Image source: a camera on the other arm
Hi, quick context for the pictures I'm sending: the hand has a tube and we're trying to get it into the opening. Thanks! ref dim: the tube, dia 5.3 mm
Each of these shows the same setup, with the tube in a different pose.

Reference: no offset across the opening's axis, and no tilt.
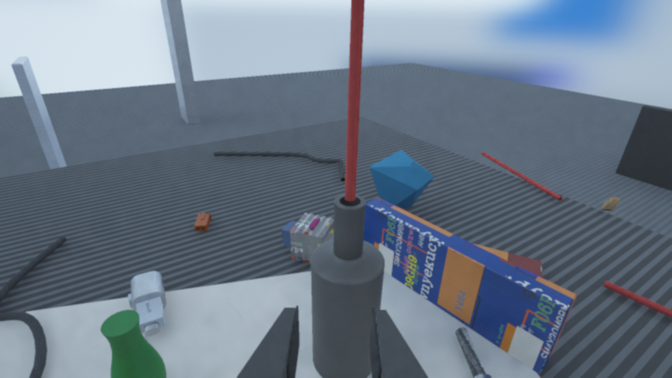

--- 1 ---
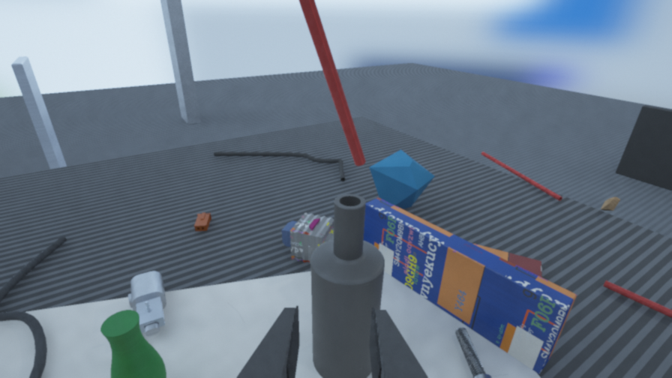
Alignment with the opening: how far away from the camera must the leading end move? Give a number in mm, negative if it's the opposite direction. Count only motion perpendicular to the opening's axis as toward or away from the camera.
-2.3
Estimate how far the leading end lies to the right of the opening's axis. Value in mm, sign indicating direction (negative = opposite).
4.2
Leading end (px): [360, 162]

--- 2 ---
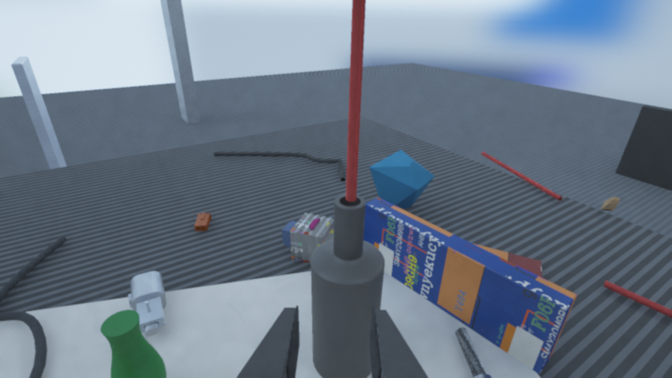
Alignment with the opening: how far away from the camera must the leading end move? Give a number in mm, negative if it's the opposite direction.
-0.4
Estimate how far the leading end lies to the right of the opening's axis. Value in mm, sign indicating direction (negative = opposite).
0.4
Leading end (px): [351, 198]

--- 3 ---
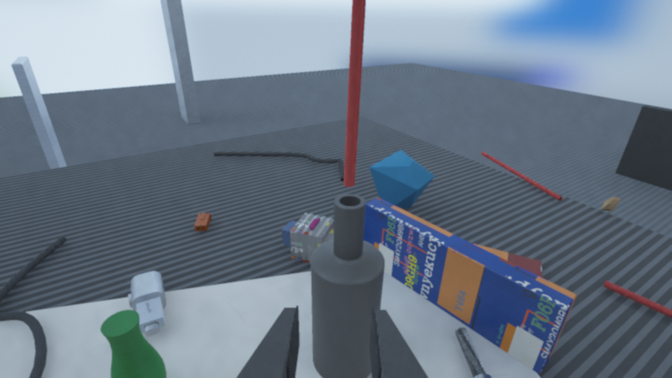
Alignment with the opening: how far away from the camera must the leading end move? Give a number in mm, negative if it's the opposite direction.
2.0
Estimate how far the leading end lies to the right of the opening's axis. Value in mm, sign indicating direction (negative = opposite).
-0.7
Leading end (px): [349, 184]

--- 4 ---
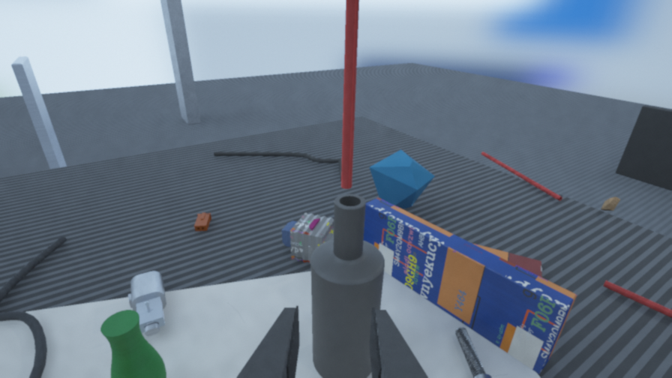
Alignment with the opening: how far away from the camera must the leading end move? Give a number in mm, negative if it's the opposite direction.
-1.1
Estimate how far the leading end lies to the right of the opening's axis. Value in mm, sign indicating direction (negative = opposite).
-2.0
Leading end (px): [346, 186]

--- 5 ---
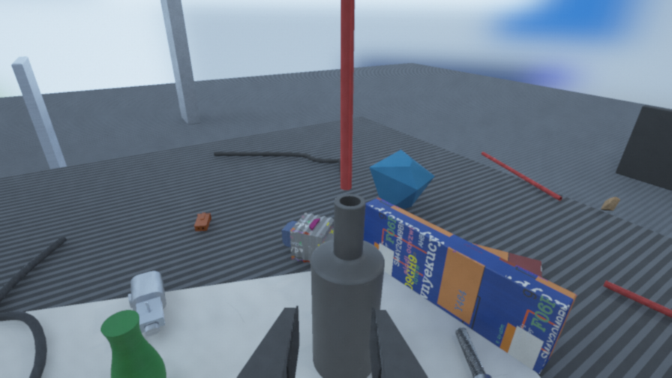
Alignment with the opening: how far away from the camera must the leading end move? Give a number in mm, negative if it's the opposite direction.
5.7
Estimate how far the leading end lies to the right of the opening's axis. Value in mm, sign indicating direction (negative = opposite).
-2.1
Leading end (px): [346, 187]

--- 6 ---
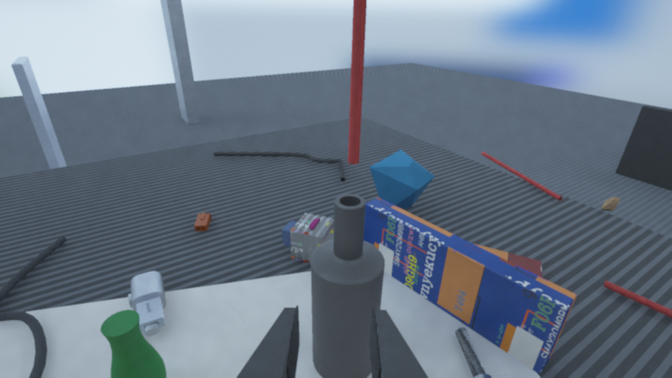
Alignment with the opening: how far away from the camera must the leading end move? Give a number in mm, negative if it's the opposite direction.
-1.2
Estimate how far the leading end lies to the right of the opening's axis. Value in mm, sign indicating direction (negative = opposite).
0.9
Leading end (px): [353, 161]

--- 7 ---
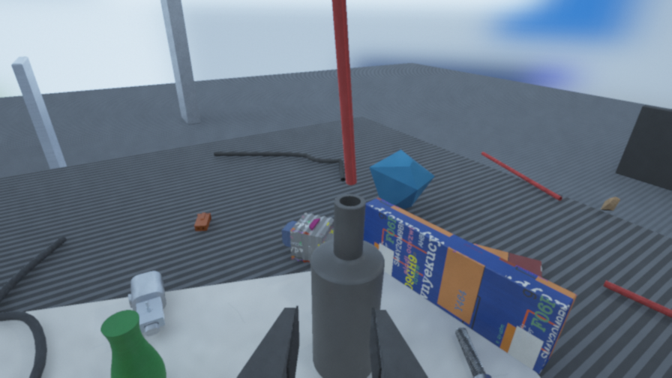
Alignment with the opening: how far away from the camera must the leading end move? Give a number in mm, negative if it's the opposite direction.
-1.5
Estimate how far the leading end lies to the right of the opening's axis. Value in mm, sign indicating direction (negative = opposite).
0.3
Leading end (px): [351, 182]
